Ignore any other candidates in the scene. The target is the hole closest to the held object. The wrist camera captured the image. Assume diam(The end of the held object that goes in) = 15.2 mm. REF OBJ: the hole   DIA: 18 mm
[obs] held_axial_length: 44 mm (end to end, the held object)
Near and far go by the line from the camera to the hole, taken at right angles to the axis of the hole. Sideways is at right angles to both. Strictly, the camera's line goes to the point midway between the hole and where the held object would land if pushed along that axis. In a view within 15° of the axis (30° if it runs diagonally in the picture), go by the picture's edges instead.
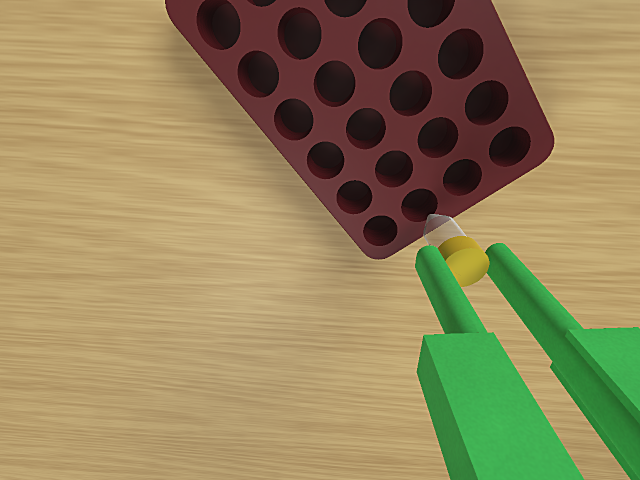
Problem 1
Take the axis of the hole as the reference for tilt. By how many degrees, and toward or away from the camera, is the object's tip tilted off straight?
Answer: 5 degrees, toward the camera.

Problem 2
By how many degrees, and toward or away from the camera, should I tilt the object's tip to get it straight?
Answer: 5 degrees, away from the camera.

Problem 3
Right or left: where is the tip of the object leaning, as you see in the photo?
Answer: left

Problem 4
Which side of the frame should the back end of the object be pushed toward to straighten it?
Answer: Left

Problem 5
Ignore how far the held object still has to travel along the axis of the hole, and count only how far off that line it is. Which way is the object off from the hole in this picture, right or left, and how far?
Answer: Right, 2.3 mm

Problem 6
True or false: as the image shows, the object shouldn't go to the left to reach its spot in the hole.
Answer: False

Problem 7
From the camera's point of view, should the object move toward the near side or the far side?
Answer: Toward the near side.
